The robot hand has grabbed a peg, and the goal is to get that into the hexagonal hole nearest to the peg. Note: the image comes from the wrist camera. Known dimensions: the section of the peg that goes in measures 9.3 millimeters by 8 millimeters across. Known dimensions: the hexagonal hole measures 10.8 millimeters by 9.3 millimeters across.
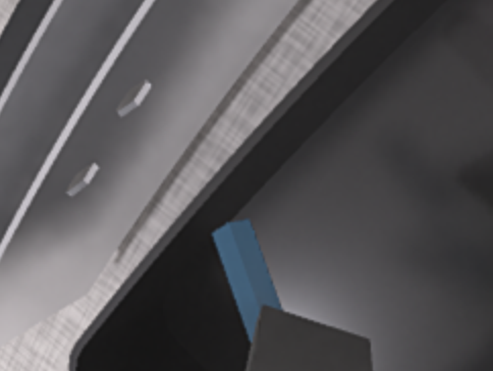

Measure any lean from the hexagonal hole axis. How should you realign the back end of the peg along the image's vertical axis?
Tilt it up
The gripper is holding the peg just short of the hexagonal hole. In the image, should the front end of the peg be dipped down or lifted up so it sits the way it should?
down
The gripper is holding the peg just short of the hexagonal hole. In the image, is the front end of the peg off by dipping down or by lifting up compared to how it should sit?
up
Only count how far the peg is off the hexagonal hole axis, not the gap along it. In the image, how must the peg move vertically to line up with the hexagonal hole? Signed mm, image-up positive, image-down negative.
+6 mm
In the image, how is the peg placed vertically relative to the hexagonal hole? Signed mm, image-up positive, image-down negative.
-6 mm
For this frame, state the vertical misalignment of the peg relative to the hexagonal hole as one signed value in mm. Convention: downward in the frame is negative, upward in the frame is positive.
-6 mm
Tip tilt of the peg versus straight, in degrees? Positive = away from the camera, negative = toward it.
+10°
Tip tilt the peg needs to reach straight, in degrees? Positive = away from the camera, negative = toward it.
-10°
